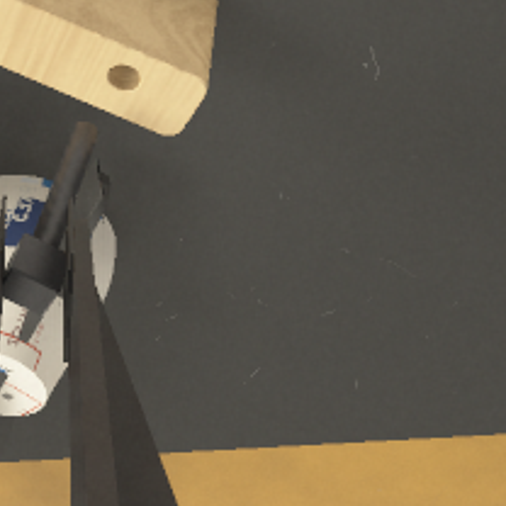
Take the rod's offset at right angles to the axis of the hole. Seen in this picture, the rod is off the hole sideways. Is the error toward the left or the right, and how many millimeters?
Toward the left, 5.8 mm
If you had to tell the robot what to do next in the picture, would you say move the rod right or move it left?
I'd say move it right.
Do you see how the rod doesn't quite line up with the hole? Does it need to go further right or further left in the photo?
It needs to go further right.
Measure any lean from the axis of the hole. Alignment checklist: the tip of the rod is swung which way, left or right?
right
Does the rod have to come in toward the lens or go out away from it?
in
